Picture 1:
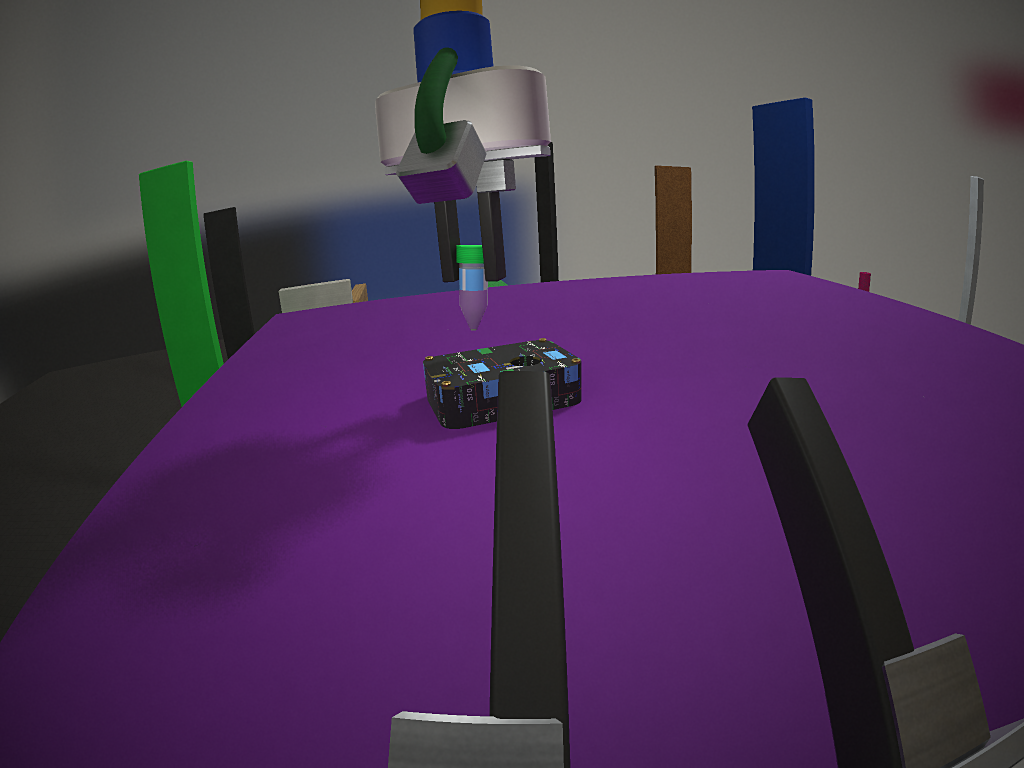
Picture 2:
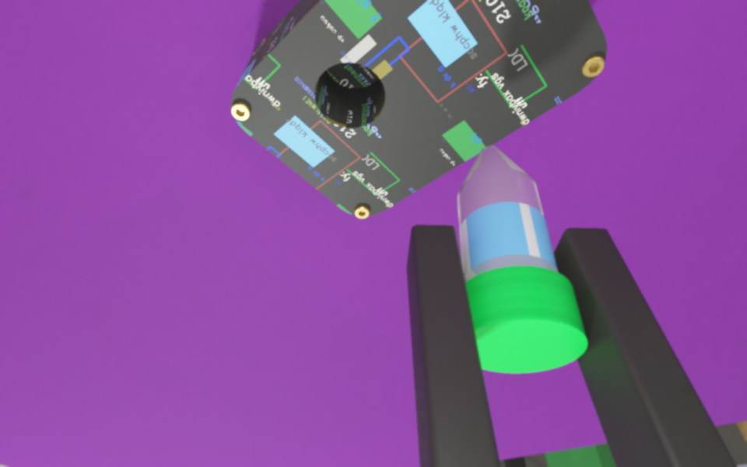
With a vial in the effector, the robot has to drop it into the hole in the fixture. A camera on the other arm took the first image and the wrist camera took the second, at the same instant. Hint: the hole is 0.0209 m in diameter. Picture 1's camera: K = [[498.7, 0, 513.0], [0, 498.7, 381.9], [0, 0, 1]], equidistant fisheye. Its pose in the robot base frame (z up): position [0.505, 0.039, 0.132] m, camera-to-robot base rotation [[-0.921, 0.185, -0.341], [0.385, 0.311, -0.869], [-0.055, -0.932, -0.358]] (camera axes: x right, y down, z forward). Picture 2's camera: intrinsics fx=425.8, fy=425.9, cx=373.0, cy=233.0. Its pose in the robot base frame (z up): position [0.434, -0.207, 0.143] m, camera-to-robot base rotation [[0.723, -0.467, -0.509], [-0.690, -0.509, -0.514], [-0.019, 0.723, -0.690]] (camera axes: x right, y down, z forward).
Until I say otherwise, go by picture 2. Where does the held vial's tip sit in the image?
[489, 152]

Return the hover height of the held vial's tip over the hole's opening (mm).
18

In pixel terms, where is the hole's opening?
[350, 97]

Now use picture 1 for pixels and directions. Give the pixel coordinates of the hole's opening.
[525, 360]

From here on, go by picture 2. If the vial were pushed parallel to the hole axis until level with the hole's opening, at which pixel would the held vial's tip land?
[479, 117]

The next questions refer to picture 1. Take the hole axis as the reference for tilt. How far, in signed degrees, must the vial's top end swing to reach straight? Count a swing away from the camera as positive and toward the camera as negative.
-2°

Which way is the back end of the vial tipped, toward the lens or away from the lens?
Away from the lens

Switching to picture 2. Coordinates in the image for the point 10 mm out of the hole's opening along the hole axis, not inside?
[348, 115]

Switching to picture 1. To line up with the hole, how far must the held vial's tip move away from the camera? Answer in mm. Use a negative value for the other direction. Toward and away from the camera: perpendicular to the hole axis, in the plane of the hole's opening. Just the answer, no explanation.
-21

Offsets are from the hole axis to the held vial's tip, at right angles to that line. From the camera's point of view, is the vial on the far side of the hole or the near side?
The far side

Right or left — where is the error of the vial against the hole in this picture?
Left

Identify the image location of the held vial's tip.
[473, 329]

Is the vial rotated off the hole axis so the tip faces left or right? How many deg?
4° left

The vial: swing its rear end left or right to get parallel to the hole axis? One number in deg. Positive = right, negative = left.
-4

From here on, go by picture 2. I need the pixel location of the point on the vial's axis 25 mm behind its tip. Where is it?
[500, 220]

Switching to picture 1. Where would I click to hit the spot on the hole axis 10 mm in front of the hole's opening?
[524, 346]

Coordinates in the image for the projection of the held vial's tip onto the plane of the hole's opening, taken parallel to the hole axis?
[475, 354]
